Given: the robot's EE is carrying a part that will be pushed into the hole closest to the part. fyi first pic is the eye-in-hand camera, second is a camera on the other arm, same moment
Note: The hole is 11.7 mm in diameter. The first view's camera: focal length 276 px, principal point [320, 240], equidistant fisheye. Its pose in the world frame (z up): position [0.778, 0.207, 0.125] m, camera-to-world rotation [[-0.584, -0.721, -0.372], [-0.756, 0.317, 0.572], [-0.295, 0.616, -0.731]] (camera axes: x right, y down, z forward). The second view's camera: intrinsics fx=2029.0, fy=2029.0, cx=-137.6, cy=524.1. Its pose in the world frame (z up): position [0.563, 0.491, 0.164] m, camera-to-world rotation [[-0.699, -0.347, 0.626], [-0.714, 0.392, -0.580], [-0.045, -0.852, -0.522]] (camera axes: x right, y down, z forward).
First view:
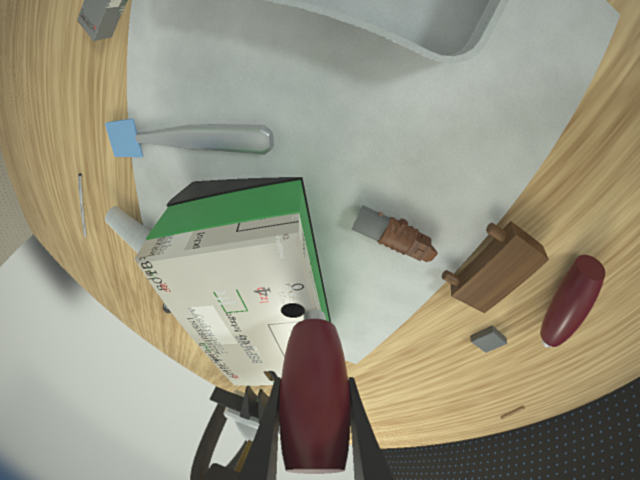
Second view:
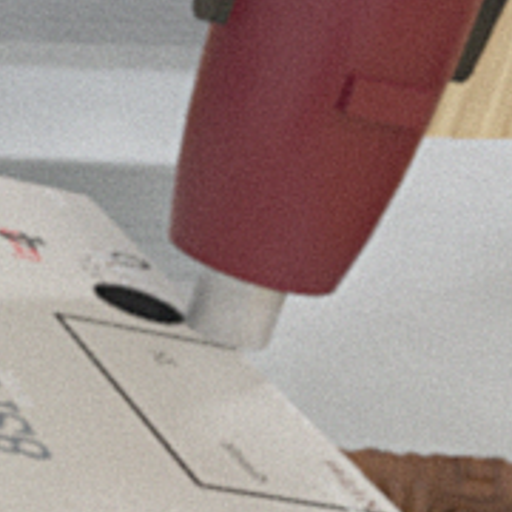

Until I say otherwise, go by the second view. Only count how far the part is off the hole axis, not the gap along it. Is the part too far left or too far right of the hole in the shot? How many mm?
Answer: Right, 12 mm
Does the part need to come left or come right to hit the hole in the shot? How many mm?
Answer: Left, 12 mm
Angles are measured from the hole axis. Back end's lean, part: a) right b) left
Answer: b
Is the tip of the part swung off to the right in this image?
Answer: Yes.
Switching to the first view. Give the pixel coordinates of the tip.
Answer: [314, 315]
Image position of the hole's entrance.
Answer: [292, 310]
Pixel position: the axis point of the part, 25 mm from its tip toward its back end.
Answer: [314, 358]
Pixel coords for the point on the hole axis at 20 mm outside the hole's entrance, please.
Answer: [292, 344]
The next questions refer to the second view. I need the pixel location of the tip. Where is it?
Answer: [225, 333]
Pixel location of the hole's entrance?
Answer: [138, 303]
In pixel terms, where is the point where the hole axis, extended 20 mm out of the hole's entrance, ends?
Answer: [195, 156]
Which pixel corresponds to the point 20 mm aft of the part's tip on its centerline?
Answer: [279, 184]
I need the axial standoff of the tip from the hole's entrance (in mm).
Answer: 0
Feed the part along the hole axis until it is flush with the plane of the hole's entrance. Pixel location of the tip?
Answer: [224, 335]
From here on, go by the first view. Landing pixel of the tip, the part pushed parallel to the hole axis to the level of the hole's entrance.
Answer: [314, 315]
